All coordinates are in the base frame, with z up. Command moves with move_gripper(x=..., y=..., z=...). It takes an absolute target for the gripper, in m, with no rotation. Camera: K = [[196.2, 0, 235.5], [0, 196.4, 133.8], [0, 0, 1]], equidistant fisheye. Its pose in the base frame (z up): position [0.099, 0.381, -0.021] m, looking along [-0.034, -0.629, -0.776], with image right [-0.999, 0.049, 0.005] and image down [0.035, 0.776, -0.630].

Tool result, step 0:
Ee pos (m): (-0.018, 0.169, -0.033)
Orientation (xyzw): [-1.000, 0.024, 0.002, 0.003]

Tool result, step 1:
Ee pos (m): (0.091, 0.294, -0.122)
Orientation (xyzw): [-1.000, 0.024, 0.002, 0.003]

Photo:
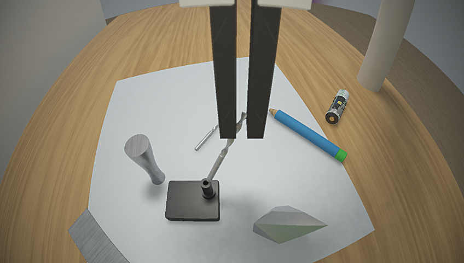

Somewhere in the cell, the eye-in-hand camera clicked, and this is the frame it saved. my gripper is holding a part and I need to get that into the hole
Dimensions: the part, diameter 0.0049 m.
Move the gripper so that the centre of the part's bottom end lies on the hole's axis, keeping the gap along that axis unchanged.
move_gripper(x=0.094, y=0.296, z=-0.122)
